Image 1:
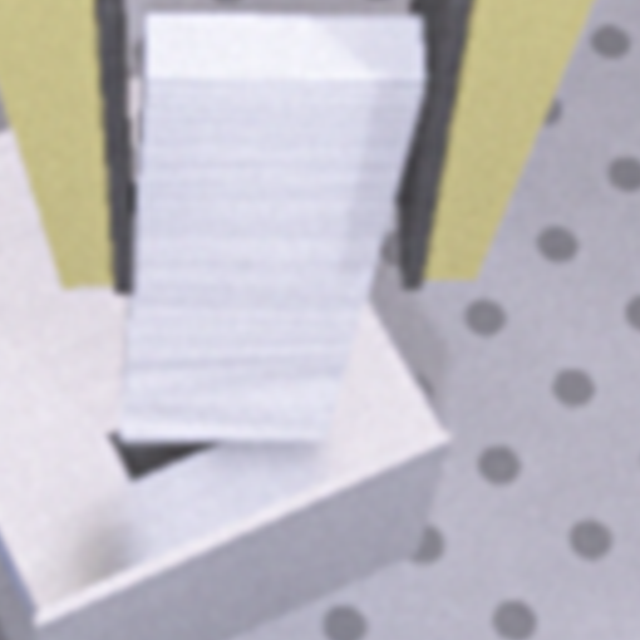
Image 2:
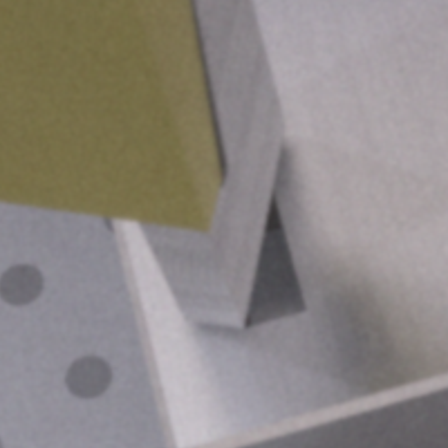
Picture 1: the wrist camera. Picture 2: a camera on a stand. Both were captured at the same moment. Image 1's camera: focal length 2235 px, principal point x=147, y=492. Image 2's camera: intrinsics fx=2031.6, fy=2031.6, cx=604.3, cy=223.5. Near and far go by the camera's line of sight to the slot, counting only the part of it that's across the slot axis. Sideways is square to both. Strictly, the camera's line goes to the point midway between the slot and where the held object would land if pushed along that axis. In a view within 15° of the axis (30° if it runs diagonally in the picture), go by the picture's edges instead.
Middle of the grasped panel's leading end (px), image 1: x=223, y=417
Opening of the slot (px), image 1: x=212, y=417
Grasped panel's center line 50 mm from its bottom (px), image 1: x=260, y=192
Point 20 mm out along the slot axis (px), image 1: x=218, y=339
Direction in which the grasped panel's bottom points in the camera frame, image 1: [-0.04, 0.39, 0.92]
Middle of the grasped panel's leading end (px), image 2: x=236, y=221
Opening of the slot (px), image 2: x=248, y=219
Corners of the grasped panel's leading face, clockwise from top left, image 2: x=229, y=117, x=286, y=124, x=244, y=329, x=185, y=321
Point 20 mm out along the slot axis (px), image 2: x=220, y=133
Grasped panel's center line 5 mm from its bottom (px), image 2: x=230, y=202
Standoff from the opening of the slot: 1.7 mm
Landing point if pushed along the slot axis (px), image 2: x=238, y=227
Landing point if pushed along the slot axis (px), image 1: x=222, y=423
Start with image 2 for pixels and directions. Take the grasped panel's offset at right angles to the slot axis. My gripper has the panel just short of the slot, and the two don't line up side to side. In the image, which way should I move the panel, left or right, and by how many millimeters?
Right, 1.2 mm
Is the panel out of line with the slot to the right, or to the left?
left
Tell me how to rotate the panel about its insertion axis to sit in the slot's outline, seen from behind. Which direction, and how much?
Counterclockwise, 25 degrees
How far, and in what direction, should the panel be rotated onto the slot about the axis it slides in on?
25 degrees counterclockwise
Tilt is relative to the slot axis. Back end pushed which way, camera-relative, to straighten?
Away from the camera.
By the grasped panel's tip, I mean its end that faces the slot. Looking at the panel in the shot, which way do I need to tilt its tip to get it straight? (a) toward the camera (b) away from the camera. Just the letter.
a
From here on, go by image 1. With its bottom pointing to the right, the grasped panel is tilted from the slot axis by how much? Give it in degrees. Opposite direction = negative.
-2
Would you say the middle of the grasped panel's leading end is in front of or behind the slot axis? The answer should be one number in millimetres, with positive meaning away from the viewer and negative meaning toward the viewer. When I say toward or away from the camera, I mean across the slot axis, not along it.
-0.6
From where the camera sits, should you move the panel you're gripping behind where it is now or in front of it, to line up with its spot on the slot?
Behind
